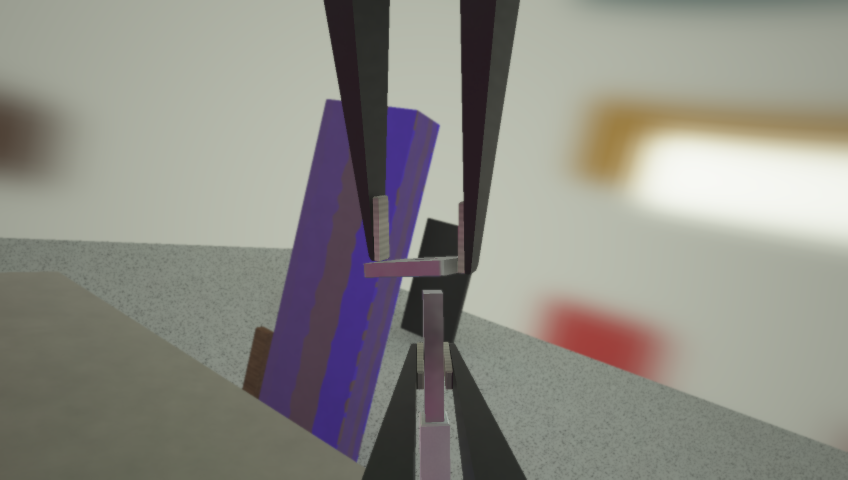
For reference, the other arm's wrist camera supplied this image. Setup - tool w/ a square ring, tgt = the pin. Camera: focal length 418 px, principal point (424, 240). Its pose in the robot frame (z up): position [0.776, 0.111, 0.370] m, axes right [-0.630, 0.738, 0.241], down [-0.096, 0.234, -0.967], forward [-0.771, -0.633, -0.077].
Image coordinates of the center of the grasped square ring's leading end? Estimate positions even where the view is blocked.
(422, 273)

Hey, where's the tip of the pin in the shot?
(432, 291)

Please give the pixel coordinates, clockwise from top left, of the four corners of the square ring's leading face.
(362, 278), (406, 270), (477, 268), (442, 276)

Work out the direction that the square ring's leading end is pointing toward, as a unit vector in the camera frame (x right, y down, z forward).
[0.06, 1.00, -0.01]

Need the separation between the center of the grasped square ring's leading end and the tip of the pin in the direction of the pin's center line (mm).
7.5

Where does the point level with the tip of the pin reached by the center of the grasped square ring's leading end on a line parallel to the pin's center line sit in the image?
(422, 295)

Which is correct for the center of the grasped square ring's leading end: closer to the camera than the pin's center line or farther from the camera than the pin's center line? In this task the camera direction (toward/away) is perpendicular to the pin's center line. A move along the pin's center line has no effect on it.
closer

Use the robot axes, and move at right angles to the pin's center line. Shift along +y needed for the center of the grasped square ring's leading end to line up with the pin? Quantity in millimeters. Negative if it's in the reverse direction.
-1.6

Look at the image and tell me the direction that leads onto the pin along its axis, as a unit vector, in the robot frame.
[-0.16, 0.20, -0.97]

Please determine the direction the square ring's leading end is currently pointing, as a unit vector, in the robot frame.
[-0.13, 0.29, -0.95]

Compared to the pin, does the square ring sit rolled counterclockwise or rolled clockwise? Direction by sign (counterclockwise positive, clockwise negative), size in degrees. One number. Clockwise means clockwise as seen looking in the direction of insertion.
-30.6

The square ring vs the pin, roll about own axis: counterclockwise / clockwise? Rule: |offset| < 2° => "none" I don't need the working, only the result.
clockwise

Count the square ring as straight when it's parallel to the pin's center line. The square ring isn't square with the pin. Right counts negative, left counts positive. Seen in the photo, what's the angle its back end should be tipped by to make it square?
-2.8°

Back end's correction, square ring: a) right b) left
a

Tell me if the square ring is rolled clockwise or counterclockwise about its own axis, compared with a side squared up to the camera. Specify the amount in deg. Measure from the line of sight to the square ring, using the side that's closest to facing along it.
27.9° clockwise

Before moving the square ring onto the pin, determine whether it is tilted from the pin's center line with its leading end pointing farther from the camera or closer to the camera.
closer

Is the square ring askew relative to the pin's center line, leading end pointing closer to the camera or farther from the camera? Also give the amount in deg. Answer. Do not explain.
4.6° closer
